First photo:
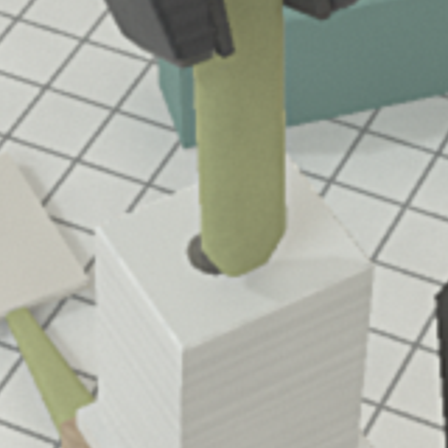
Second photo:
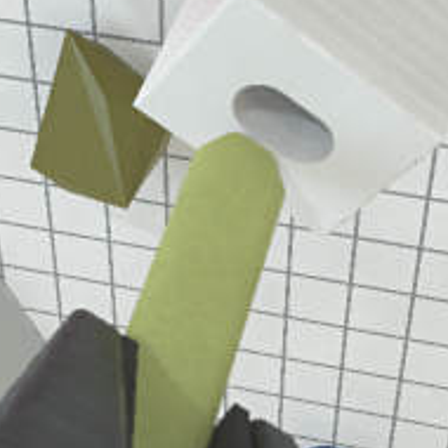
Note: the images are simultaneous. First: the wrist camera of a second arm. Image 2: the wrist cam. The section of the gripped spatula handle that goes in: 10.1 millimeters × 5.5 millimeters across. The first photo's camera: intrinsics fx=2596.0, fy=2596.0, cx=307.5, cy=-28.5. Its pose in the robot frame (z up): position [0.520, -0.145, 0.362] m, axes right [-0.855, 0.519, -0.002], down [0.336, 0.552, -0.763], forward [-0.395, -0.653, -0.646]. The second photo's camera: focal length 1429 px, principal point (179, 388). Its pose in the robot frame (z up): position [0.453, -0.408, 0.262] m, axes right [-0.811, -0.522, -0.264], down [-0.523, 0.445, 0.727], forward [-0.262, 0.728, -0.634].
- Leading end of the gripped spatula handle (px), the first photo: (244, 261)
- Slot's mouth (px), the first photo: (234, 244)
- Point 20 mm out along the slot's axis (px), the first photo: (238, 124)
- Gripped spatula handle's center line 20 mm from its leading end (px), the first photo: (240, 127)
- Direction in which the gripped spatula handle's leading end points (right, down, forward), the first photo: [0.01, 0.78, 0.63]
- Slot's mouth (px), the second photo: (283, 124)
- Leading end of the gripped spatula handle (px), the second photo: (247, 152)
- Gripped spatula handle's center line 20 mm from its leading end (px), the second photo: (200, 288)
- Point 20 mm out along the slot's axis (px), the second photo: (224, 269)
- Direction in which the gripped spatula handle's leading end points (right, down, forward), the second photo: [0.24, -0.72, 0.65]
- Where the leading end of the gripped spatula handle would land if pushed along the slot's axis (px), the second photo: (252, 140)
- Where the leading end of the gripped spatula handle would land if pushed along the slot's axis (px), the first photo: (244, 272)
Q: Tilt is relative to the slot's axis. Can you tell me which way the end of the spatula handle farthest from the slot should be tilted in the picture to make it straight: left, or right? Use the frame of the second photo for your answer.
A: Left
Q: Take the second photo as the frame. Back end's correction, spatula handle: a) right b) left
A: b
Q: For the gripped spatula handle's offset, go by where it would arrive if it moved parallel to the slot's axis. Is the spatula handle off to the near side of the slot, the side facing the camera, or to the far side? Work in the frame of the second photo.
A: far
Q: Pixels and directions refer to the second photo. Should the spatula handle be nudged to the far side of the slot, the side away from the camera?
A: No
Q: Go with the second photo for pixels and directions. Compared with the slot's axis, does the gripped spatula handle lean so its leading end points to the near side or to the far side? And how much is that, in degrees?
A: 6° to the far side
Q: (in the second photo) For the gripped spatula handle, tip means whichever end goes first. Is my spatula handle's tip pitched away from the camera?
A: Yes.
